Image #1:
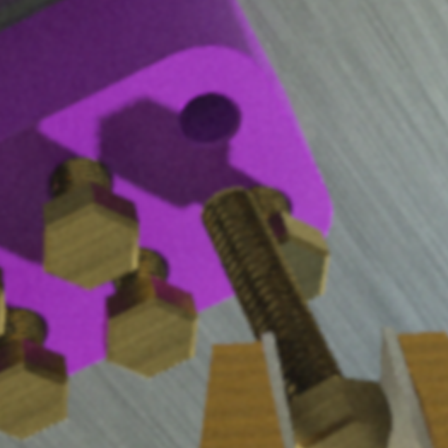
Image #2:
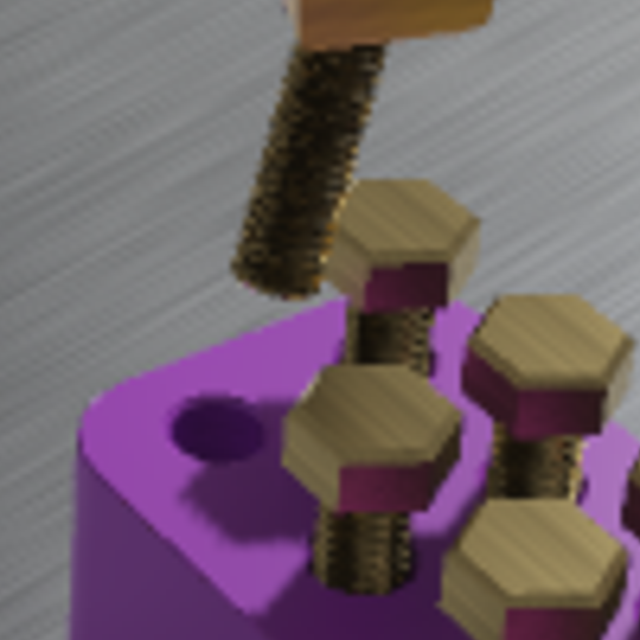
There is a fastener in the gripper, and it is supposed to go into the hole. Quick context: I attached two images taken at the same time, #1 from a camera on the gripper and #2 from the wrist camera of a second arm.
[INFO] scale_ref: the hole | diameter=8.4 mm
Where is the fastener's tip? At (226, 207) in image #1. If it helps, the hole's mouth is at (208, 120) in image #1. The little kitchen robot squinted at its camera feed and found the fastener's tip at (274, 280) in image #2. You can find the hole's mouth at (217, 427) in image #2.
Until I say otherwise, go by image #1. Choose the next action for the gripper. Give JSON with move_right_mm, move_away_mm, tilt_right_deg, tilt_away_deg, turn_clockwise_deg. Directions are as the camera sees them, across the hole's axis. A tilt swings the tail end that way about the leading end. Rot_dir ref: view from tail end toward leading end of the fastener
{"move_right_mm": 1.3, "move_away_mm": -3.7, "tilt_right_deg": -6, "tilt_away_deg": -16, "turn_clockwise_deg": 0}
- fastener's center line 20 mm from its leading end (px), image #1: (283, 326)
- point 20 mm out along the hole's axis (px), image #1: (235, 203)
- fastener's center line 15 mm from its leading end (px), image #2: (320, 117)
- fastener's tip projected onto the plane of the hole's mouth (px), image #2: (263, 426)
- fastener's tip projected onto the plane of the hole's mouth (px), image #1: (206, 144)

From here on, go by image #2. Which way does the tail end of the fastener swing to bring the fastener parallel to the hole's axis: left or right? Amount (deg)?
11° left

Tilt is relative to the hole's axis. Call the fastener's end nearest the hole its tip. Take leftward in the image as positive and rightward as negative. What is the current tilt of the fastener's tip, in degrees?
11°

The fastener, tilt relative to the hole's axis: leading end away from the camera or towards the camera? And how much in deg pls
13° towards

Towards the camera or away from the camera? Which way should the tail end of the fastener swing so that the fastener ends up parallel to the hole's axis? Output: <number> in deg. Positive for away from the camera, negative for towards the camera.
-13
